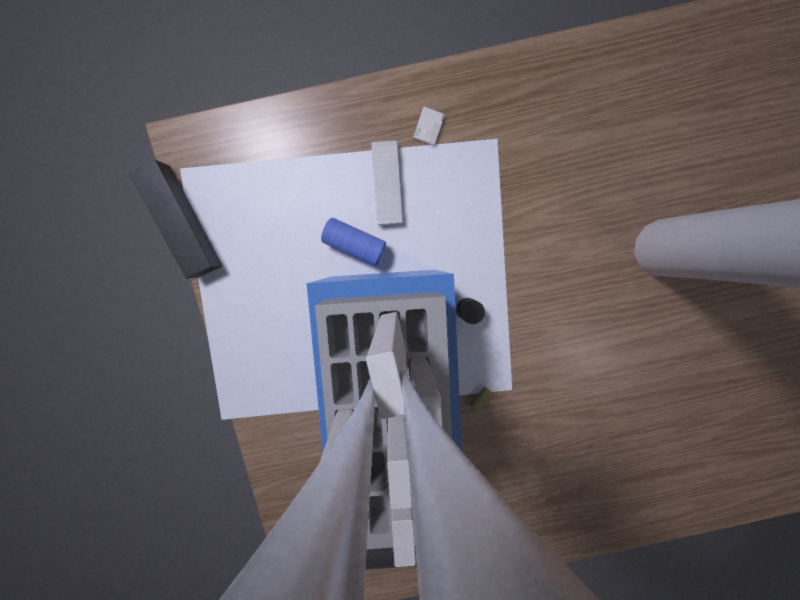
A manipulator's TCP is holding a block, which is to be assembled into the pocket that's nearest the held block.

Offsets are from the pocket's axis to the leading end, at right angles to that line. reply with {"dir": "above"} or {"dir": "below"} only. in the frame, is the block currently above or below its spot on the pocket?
{"dir": "above"}
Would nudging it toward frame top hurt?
Yes
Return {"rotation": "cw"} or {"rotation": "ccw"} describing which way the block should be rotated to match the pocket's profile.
{"rotation": "cw"}
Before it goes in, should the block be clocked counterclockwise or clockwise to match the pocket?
clockwise
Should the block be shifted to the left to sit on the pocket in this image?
Yes
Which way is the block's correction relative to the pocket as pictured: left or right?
Left
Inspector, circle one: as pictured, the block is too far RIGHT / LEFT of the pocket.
Right
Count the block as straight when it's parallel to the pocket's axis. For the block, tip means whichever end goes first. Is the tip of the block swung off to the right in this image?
Yes.
